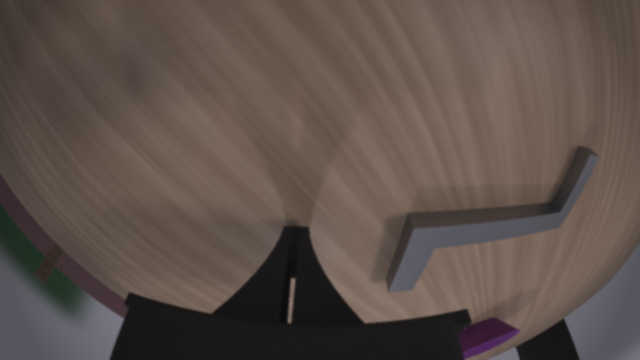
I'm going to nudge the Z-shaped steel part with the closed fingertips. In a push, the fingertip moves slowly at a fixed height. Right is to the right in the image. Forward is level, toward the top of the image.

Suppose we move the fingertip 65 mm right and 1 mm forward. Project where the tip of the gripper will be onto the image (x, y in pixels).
(431, 231)

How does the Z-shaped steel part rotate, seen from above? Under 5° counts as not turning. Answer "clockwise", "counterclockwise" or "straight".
straight
